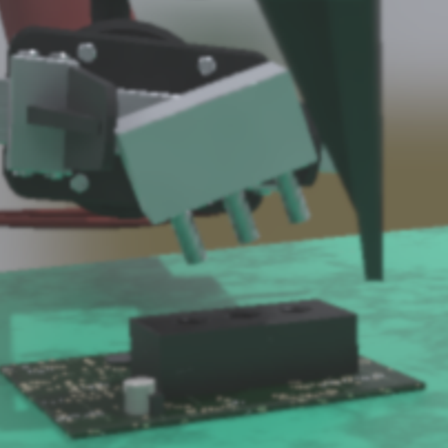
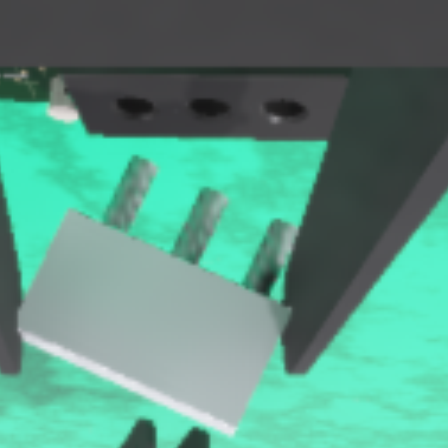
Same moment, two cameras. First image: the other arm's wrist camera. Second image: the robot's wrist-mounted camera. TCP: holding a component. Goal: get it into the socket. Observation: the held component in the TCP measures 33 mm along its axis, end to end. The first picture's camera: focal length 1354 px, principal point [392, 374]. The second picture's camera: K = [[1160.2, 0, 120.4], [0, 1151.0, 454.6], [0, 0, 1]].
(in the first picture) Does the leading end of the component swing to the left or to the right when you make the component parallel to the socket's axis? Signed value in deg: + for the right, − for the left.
-17

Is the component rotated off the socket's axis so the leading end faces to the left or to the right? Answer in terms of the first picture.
Right

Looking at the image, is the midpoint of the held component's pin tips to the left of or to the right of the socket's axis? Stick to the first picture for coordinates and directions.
Right

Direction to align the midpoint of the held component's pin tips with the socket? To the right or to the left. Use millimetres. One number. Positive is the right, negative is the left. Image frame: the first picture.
-1.7

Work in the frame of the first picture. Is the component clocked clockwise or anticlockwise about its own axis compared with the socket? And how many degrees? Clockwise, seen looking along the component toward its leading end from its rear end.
Clockwise, 10°

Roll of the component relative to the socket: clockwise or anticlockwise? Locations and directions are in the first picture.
Clockwise

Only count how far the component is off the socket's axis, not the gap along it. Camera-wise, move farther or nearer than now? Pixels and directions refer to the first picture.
Nearer

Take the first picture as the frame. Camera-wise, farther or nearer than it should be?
Farther

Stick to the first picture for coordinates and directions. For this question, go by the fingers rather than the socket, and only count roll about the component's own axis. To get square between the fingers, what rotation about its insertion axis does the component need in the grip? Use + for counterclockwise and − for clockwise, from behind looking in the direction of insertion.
-3°

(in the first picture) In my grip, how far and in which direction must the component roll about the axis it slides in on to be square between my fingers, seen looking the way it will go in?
3° clockwise

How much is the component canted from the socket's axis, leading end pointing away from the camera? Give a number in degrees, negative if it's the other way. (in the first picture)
11

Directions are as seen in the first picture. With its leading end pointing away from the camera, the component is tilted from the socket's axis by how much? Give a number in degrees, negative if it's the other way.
11

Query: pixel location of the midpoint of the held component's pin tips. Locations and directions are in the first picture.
[248, 239]

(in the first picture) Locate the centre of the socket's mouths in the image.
[243, 314]

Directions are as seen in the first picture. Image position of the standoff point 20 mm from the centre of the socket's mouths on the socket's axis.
[240, 222]

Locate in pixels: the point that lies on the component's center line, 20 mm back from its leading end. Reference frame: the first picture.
[218, 153]

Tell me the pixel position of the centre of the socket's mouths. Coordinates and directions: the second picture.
[208, 110]

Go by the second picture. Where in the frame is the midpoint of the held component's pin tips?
[215, 194]

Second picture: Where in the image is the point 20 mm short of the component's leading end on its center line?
[160, 309]

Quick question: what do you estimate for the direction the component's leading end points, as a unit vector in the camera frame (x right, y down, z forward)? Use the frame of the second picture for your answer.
[0.43, -0.90, 0.04]

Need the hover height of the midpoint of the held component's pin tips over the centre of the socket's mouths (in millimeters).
15.7 mm

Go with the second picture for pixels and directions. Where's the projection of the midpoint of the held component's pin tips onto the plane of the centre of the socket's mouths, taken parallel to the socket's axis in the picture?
[225, 101]

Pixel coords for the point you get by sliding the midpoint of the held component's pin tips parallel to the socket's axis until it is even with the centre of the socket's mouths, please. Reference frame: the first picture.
[251, 311]
